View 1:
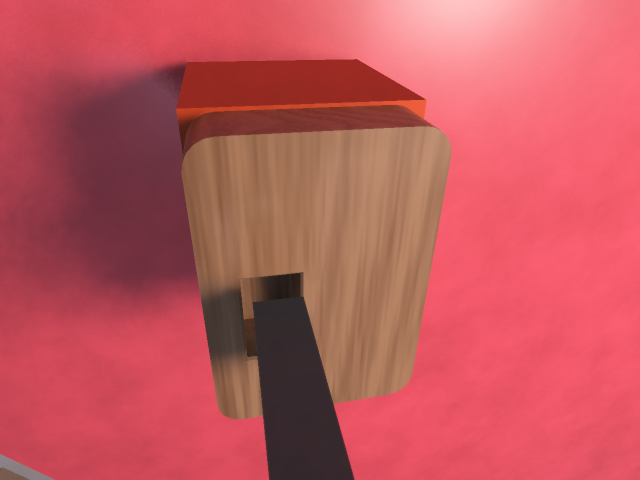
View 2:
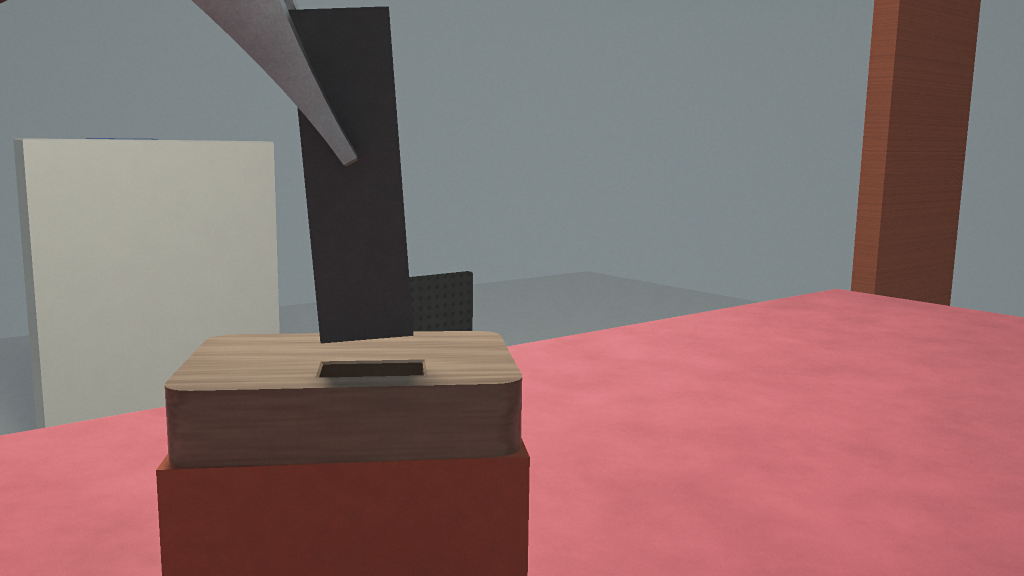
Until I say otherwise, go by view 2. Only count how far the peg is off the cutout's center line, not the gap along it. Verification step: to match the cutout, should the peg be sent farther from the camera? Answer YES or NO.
NO
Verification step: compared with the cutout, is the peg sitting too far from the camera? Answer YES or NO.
YES
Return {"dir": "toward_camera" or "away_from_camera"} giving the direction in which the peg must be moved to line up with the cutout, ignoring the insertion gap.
{"dir": "toward_camera"}
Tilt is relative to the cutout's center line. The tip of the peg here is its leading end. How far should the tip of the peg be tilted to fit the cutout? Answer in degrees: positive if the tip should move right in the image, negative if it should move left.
-4°
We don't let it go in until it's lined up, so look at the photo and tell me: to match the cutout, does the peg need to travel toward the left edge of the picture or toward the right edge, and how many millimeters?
Toward the right edge, 2 mm
